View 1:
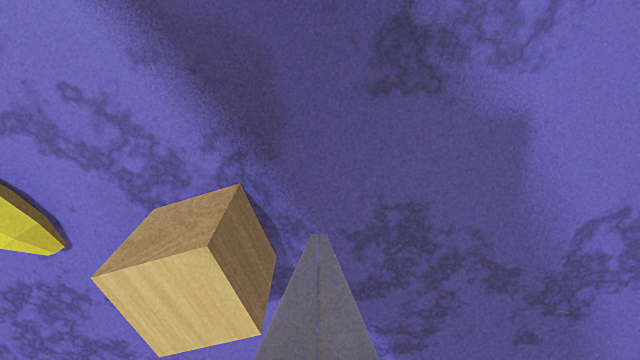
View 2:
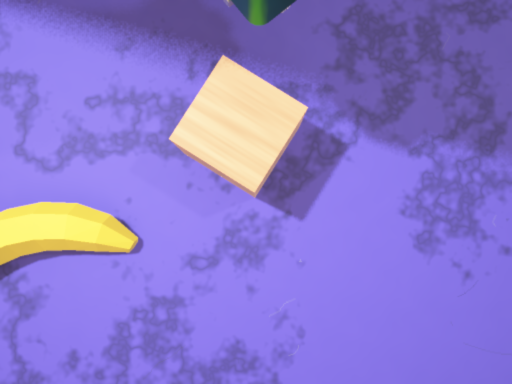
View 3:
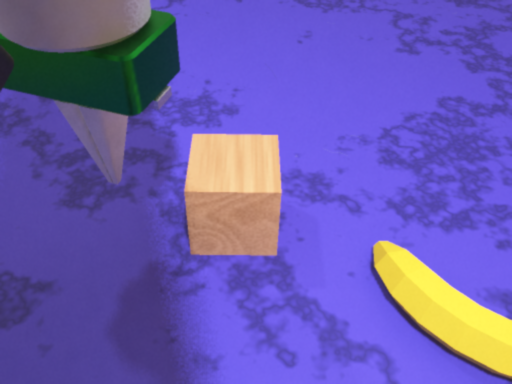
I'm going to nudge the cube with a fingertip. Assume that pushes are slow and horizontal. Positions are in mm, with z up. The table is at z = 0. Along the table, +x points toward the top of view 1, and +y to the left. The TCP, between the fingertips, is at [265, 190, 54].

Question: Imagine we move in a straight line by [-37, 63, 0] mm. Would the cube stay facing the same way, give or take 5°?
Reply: Yes
